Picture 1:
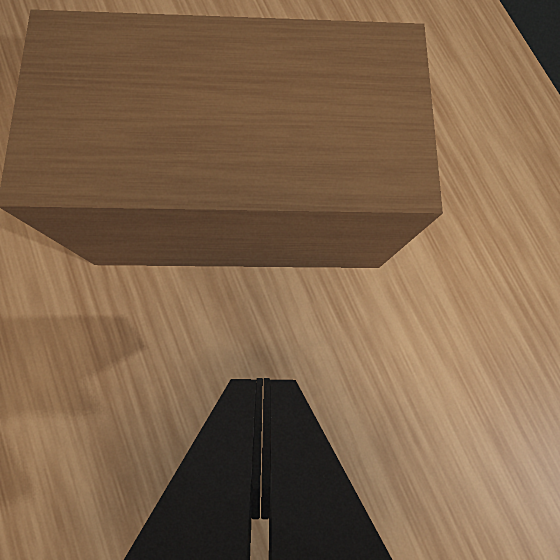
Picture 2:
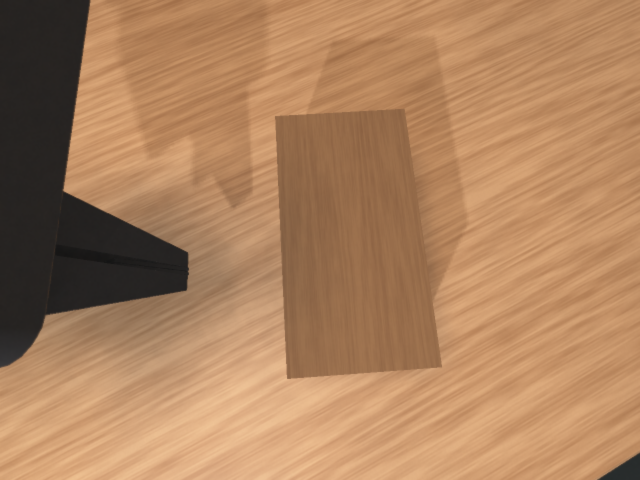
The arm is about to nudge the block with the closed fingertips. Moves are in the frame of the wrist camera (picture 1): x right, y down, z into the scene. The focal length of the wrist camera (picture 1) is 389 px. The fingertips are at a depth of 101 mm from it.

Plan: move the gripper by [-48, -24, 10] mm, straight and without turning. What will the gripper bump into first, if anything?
Nothing

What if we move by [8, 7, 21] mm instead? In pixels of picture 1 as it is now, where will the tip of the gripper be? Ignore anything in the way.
[289, 393]

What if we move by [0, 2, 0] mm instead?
[263, 400]

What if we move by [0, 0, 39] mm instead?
[267, 360]
